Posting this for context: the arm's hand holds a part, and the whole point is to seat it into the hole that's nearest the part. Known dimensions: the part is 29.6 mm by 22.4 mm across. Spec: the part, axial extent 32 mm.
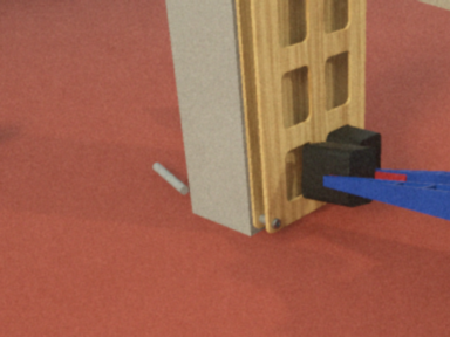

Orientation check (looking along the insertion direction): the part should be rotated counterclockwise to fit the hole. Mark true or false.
True
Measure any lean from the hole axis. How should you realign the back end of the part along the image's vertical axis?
Tilt it down
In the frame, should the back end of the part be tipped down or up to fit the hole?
down
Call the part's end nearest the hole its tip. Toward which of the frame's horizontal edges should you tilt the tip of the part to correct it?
Toward the top edge
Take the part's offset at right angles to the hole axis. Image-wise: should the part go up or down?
Down
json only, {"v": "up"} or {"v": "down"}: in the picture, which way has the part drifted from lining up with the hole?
{"v": "up"}
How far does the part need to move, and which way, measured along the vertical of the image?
3.7 mm toward the bottom
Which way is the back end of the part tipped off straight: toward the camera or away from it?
The back end is tipped toward the camera.
